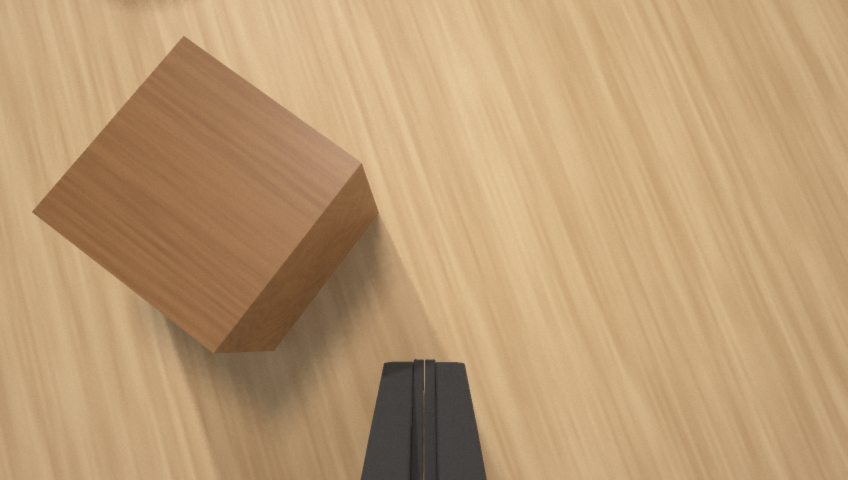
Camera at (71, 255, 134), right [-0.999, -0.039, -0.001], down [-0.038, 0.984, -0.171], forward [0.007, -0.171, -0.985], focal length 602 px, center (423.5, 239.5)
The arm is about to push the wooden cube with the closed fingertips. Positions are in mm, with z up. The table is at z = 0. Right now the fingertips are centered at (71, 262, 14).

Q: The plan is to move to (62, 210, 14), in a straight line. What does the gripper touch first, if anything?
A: Nothing
